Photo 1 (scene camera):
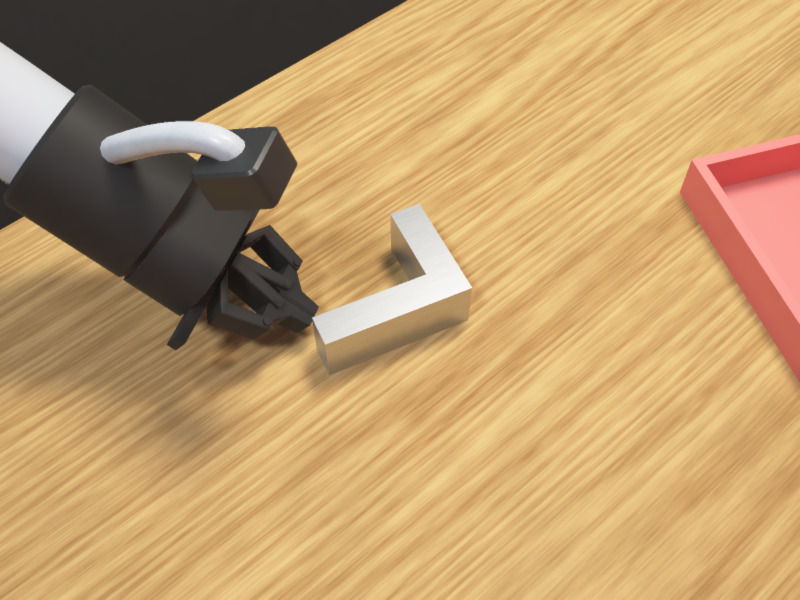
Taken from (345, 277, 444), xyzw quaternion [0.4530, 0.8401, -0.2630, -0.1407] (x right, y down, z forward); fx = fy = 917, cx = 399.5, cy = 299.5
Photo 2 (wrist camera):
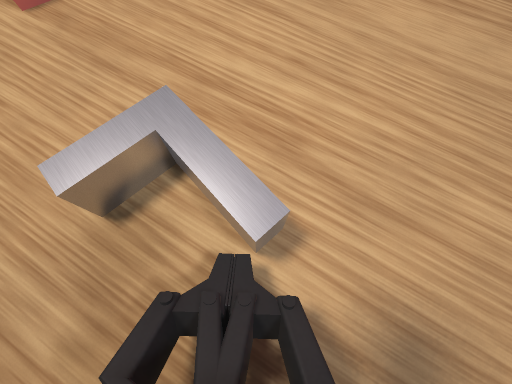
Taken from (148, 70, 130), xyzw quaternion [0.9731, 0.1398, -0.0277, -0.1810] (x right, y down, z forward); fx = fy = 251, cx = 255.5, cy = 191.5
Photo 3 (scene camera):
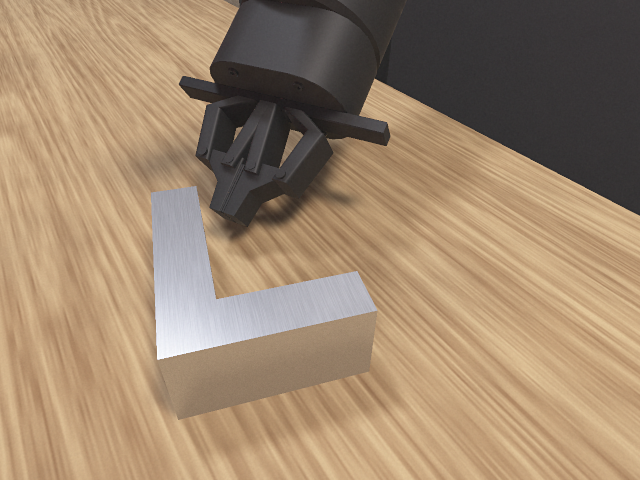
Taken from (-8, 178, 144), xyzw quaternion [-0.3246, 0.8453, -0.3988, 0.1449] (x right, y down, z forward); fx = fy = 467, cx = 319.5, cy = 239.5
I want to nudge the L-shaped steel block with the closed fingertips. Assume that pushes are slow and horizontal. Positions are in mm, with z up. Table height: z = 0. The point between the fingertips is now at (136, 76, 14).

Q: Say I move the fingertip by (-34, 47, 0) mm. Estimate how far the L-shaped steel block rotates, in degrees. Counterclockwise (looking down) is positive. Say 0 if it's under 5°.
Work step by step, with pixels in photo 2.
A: The push goes from (234, 266) to (200, 156).
In photo 2, it goes mostly up.
The center of mass is at (177, 167).
The push's line passes right of the center of mass.
Pushing up, right of the center of mass, turns it counterclockwise.
Answer: 27

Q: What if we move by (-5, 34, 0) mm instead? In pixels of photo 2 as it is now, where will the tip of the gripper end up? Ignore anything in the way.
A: (247, 193)

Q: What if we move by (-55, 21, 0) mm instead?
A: (141, 191)

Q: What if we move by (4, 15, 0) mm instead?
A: (253, 235)

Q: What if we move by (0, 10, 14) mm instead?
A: (240, 237)

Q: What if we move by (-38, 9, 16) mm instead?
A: (150, 212)

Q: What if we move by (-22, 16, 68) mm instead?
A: (139, 141)
